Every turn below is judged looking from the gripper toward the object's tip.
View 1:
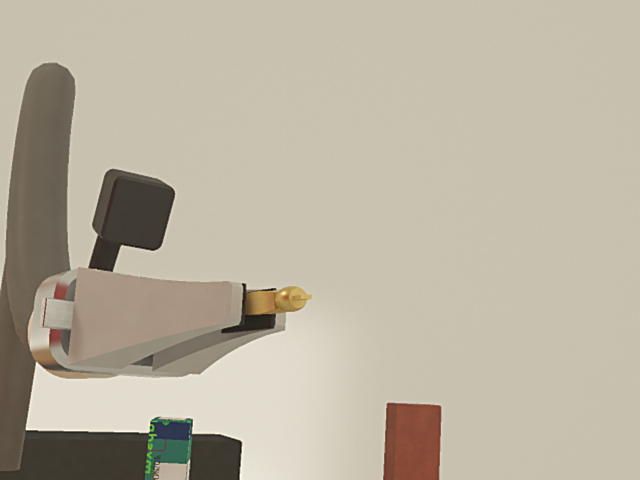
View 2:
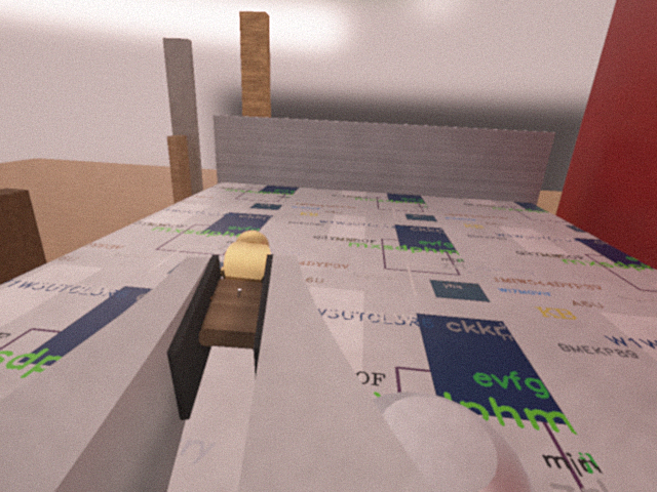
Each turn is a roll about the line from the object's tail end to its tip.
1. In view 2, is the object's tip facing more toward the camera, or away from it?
away
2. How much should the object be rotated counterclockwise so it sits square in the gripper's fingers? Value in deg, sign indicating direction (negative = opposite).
9
